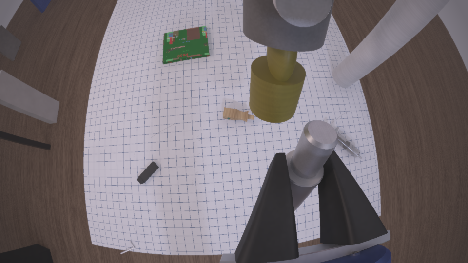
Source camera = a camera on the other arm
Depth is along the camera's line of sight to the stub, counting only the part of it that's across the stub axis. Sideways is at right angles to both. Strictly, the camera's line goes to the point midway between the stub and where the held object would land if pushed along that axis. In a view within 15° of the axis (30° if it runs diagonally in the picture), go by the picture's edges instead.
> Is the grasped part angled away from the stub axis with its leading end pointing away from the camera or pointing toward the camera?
Away

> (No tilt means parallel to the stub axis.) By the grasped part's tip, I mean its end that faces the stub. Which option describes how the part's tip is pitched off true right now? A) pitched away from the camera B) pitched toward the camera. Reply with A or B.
A

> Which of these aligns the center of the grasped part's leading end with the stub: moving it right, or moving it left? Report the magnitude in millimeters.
Right, 25 mm

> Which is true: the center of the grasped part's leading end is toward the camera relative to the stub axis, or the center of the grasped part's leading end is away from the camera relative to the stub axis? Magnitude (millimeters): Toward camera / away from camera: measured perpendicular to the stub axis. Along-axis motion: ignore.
Away, 4 mm
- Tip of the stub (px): (322, 131)
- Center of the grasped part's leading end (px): (272, 105)
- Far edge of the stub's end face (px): (324, 121)
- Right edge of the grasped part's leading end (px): (294, 113)
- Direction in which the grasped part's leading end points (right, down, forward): [0.02, 0.61, 0.79]
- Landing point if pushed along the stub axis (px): (272, 107)
